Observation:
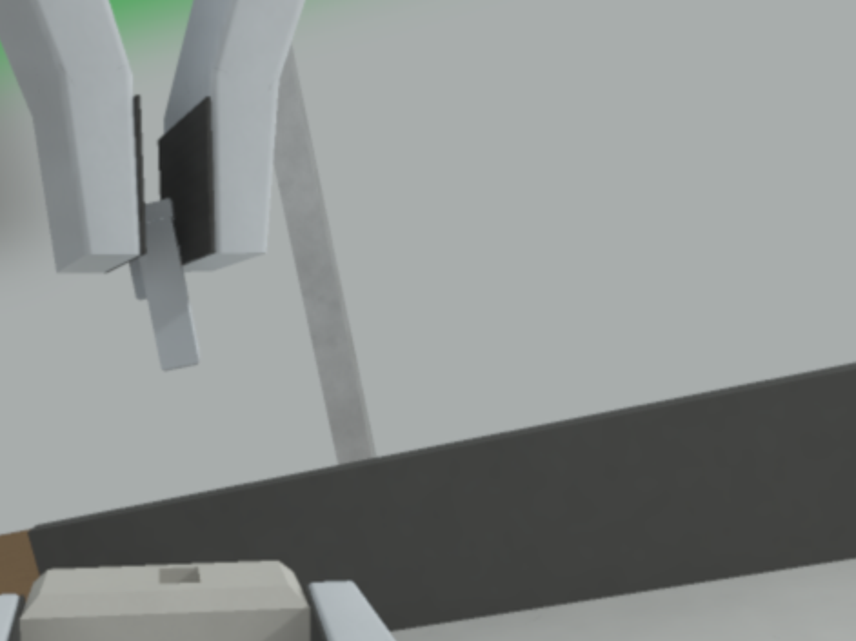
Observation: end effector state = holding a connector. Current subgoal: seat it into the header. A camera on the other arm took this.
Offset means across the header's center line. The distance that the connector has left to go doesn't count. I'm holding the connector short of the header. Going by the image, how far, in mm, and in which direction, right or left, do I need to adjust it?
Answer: 1 mm, left
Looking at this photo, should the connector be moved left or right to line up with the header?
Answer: It should be moved left.
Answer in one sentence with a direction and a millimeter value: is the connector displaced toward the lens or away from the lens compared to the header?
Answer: It is displaced 3 mm toward the lens.
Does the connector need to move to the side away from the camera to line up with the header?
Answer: Yes
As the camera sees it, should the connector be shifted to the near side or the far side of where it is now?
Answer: the far side
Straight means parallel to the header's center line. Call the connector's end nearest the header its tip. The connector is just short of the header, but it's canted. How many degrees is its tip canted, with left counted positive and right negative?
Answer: -9°
